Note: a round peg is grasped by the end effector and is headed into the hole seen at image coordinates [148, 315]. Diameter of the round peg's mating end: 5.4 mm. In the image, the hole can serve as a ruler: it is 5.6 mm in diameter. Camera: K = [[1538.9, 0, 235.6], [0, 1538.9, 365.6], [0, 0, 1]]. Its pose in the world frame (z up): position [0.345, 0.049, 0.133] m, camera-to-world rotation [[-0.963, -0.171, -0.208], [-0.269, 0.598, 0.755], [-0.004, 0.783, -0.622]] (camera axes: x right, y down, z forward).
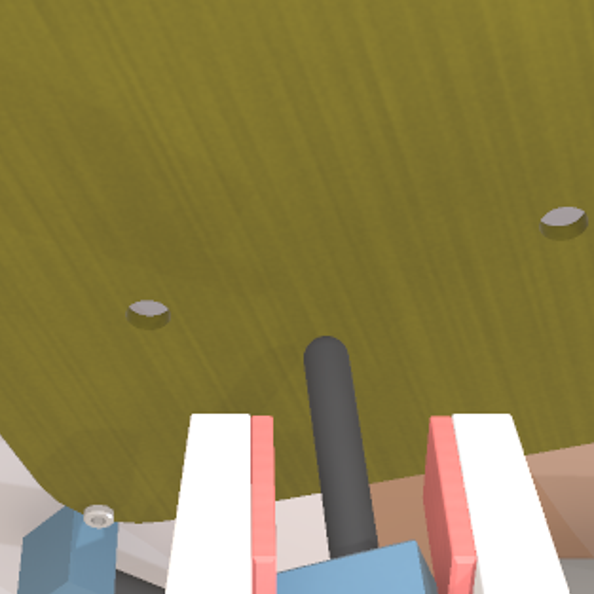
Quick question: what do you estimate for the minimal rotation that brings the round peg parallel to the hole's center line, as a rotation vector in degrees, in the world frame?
[-2, 4, 0]

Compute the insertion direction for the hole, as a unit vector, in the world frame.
[0.00, 0.00, -1.00]

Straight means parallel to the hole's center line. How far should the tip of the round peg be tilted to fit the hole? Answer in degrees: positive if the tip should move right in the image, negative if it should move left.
+4.6°

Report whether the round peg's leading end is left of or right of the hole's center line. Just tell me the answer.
right

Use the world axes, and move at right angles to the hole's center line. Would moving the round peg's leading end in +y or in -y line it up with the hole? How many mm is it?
7.8 mm +y

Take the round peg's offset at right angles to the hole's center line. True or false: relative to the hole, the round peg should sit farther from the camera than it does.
True

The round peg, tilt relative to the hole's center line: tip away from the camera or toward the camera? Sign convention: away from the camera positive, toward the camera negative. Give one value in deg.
0.3

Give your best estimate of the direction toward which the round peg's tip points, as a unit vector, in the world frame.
[0.08, 0.03, -1.00]

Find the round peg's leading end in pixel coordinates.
[323, 341]

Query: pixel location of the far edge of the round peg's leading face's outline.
[323, 347]

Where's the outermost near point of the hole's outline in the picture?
[147, 300]

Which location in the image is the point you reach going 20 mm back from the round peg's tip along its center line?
[343, 480]

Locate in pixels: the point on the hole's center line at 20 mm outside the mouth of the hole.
[141, 449]

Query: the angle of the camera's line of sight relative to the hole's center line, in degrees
49.8

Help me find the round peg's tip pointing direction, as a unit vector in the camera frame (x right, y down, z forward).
[-0.08, -0.78, 0.62]

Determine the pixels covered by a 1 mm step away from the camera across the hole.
5.3

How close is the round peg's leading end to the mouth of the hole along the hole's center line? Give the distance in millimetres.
5.8 mm

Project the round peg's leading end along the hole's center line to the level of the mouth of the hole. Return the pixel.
[322, 304]

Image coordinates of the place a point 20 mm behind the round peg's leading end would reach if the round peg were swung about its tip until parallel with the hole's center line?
[329, 481]
